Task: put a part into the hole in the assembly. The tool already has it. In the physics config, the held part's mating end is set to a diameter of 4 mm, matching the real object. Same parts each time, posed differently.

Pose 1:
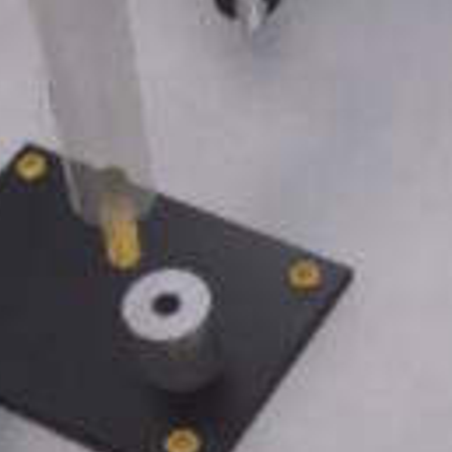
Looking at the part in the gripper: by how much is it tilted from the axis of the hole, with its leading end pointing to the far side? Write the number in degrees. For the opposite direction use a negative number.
2
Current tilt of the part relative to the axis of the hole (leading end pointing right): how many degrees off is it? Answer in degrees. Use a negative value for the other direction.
-5
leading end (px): (125, 257)
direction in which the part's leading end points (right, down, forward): [0.00, 0.51, 0.86]

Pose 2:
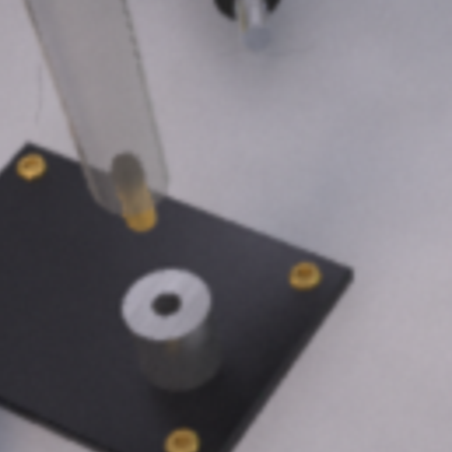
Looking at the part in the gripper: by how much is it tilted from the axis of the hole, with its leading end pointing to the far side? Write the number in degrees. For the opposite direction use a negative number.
17
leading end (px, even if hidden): (142, 219)
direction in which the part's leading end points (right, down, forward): [0.00, 0.26, 0.97]

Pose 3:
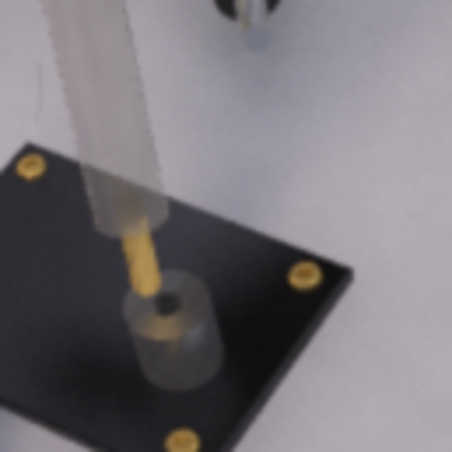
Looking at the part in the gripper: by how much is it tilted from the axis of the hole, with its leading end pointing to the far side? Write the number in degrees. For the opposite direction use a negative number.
-17
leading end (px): (147, 289)
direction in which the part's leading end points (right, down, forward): [0.10, 0.75, 0.65]

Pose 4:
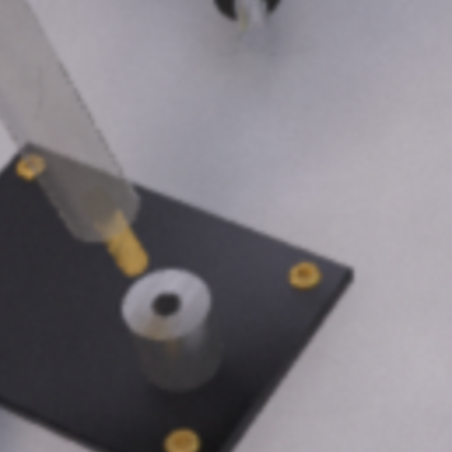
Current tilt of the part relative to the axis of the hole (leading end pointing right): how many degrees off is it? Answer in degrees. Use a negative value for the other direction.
10
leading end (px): (136, 266)
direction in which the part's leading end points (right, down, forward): [0.26, 0.49, 0.83]

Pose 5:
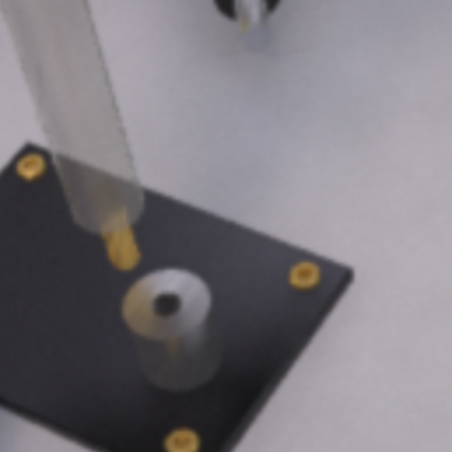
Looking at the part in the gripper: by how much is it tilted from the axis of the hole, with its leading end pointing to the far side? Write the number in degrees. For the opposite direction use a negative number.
0
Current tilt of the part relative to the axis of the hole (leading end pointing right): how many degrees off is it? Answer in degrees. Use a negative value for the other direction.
0
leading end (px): (126, 261)
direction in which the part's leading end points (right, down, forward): [0.09, 0.52, 0.85]

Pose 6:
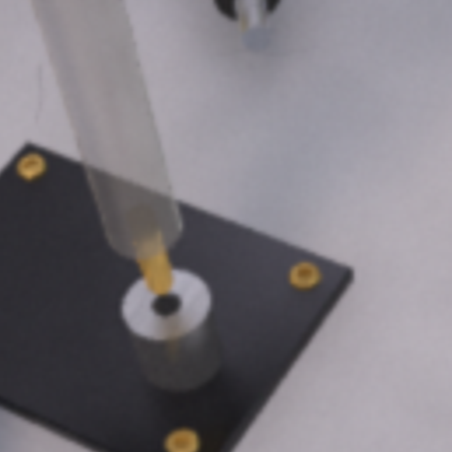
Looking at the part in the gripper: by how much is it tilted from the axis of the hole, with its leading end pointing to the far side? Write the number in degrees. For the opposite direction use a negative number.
0
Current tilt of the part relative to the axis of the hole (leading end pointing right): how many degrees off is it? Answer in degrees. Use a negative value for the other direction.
0
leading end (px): (161, 285)
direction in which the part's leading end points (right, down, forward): [0.09, 0.52, 0.85]

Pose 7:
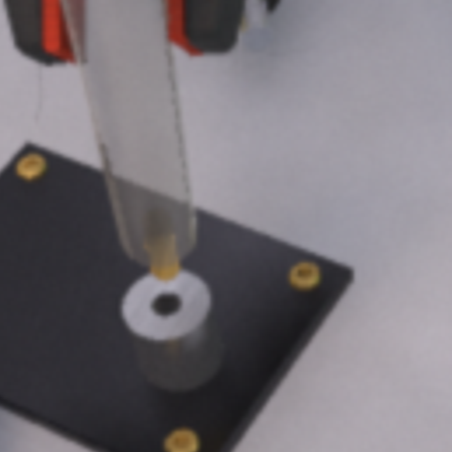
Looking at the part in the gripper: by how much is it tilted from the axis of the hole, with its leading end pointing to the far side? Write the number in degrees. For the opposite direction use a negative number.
17
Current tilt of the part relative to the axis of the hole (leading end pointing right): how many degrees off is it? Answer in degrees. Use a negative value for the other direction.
-2
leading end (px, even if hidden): (165, 270)
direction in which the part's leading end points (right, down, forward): [-0.03, 0.28, 0.96]

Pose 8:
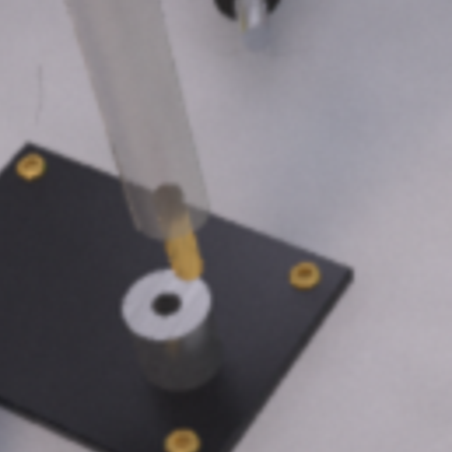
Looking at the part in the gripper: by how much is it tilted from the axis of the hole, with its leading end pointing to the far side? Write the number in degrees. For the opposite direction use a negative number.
-3
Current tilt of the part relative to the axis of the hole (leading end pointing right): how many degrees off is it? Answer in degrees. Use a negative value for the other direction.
1
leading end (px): (189, 272)
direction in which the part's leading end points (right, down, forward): [0.11, 0.56, 0.82]
